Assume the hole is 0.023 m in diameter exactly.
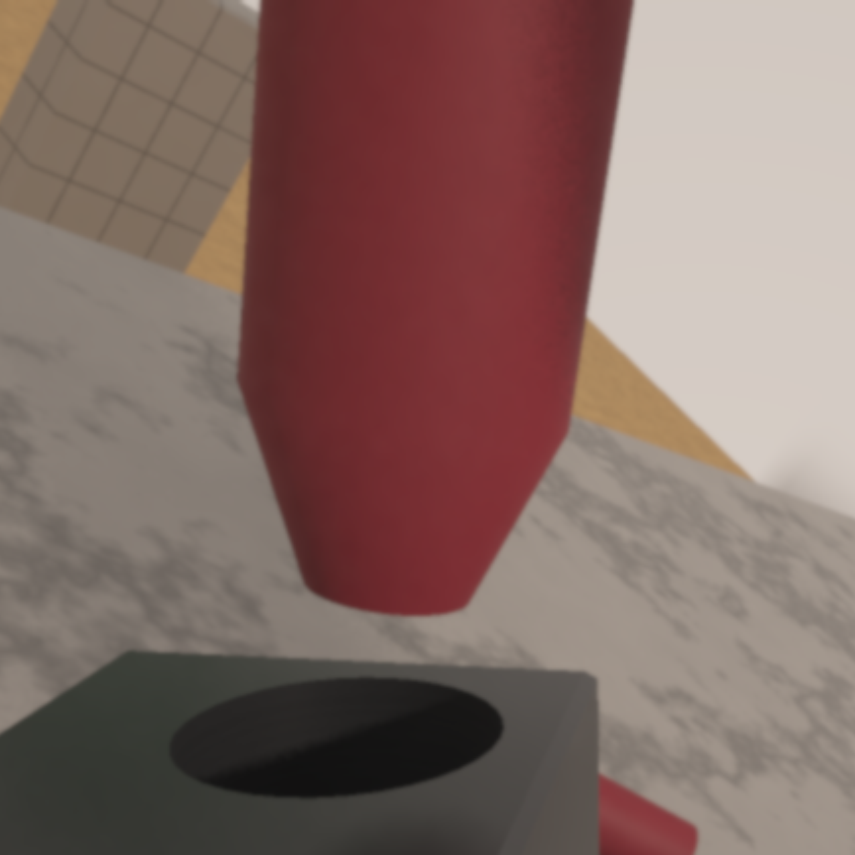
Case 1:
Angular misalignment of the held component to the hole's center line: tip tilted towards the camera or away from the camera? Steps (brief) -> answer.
If it were straight, the held component would be seen about 75° from end-on
It's seen about 73° from end-on
Its rear end leans 75 - 73 = 2° towards the camera, so its tip points away from the camera
Answer: Away
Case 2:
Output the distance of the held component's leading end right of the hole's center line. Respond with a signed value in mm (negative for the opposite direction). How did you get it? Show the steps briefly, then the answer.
Tip at (388, 588), hole at (341, 730)
Gap along the axis ≈ 10.9 mm
Pushed straight in, it lands at (397, 737)
Its miss has a component of 55.8 px right
Scale that way ≈ 14.54 px/mm
Offset = 55.8 / 14.54 = 3.8 mm
Answer: 3.8
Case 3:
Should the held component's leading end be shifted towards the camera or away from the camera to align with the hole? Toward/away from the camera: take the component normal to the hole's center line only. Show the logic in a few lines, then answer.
Tip at (388, 588), hole at (341, 730)
Gap along the axis ≈ 10.9 mm
Pushed straight in, it lands at (397, 737)
Its miss has a component of 10.7 px towards the camera
Scale that way ≈ 5.18 px/mm
Offset = 10.7 / 5.18 = 2.1 mm
Answer: Away
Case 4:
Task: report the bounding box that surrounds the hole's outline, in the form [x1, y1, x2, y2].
[168, 677, 503, 798]
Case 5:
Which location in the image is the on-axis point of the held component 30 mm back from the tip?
(439, 109)
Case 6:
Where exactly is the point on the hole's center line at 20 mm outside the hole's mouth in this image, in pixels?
(318, 448)
